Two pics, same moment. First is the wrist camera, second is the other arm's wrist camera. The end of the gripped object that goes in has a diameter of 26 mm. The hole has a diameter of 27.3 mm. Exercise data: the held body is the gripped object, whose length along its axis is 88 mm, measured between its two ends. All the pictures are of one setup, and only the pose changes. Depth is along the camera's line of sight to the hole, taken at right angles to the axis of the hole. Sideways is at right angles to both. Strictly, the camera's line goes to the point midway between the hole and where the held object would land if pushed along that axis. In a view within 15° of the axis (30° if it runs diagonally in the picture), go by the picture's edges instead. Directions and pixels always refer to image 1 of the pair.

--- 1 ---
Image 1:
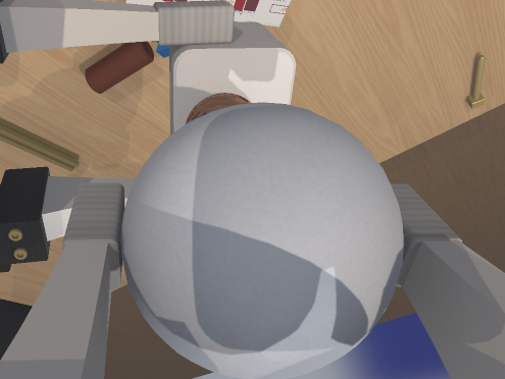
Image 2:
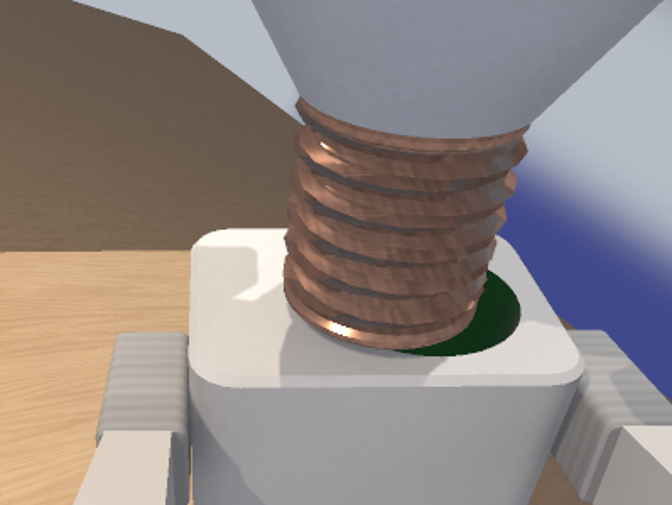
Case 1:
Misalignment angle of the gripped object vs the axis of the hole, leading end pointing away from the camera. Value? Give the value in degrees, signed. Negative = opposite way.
-1
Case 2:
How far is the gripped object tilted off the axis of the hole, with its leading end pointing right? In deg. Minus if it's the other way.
1
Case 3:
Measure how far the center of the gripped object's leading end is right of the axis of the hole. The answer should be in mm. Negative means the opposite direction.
0.0
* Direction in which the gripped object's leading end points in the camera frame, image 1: [-0.04, -0.59, 0.81]

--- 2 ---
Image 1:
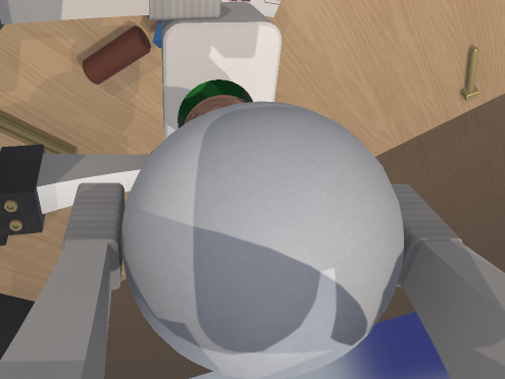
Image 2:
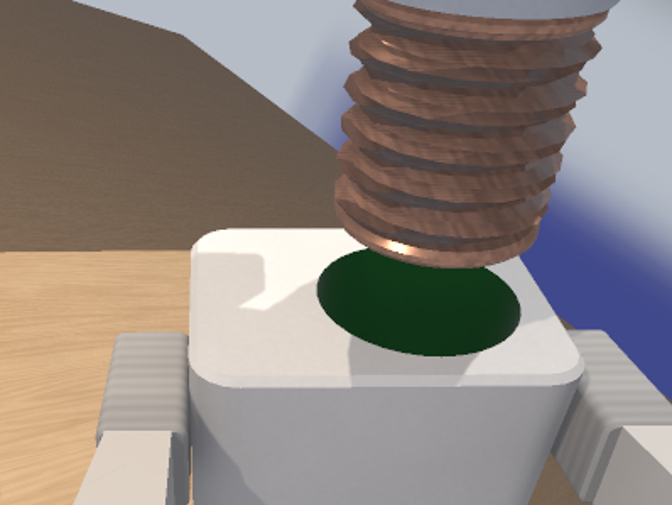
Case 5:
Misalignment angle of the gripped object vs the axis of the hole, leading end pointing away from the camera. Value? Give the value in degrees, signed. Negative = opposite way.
0
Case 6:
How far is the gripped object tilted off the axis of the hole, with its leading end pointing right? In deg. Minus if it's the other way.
0
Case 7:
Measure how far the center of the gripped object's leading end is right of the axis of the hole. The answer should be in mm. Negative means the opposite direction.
0.0
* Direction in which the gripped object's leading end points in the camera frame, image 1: [-0.05, -0.58, 0.81]

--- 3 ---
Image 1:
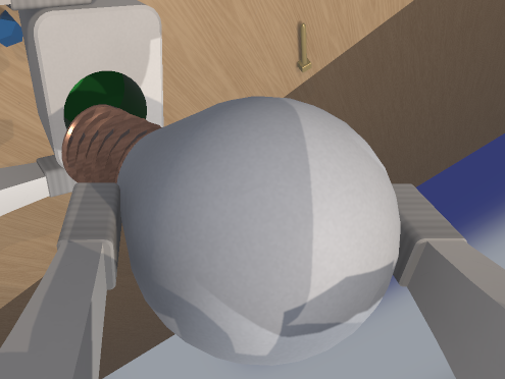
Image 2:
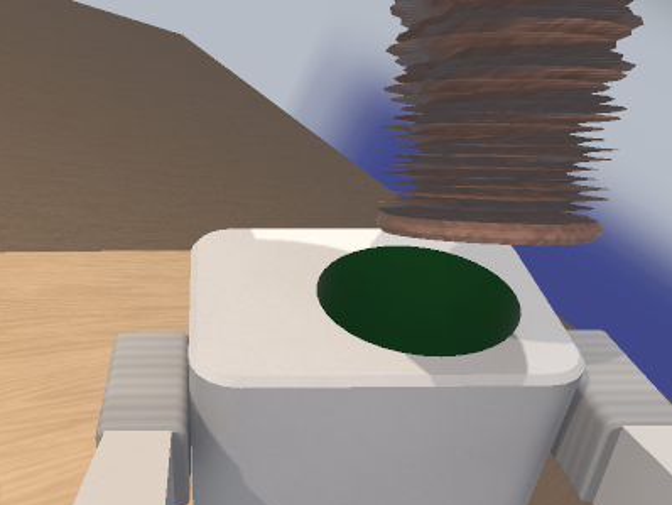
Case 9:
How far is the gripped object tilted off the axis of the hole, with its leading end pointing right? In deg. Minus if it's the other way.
-23
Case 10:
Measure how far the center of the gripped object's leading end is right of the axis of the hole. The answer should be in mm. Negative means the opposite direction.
-6.9
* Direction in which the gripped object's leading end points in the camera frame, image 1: [-0.70, -0.43, 0.56]
